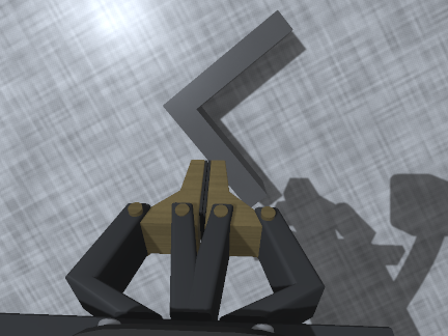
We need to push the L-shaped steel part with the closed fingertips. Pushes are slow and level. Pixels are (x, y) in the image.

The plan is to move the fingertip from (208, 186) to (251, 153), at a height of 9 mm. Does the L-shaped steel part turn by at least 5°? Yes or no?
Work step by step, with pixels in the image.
In the image, it goes mostly right.
The center of mass is at (225, 107).
The push's line passes below the center of mass.
Pushing right, below the center of mass, turns it counterclockwise.
Answer: Yes
